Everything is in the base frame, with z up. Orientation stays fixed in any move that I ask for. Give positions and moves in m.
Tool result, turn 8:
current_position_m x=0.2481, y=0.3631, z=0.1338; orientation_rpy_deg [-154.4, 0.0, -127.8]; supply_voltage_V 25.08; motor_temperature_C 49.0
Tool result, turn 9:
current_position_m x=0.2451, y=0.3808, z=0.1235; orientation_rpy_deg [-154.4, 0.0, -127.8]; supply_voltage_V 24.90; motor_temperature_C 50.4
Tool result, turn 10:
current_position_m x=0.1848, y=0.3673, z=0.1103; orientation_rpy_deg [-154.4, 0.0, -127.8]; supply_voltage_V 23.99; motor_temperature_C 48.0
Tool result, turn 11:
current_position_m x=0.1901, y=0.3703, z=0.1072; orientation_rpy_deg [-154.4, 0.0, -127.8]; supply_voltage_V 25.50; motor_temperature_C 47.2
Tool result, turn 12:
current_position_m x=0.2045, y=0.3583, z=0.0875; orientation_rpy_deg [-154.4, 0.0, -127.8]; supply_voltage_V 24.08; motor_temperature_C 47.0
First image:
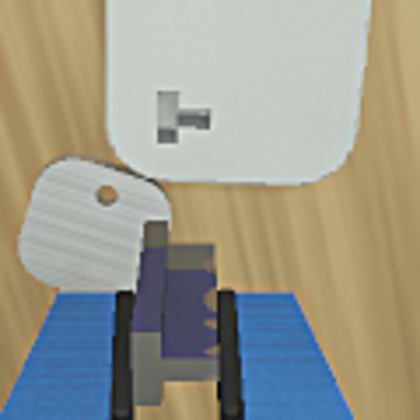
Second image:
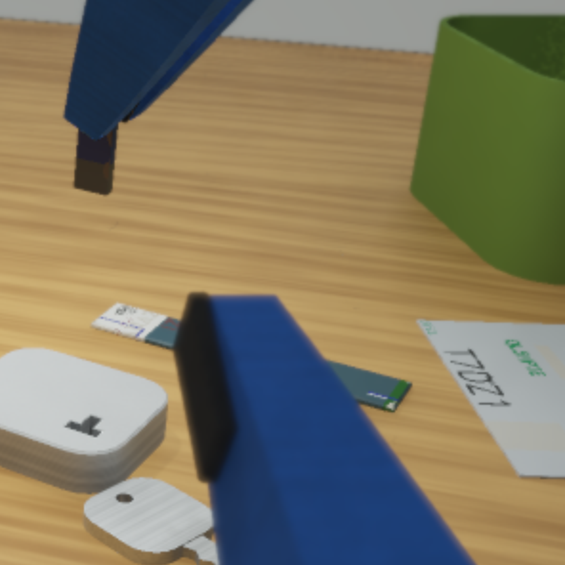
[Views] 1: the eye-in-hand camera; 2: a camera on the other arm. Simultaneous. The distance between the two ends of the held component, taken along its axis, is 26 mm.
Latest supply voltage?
24.08 V
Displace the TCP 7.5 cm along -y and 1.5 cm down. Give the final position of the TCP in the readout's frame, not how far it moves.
x=0.2045, y=0.2833, z=0.0725
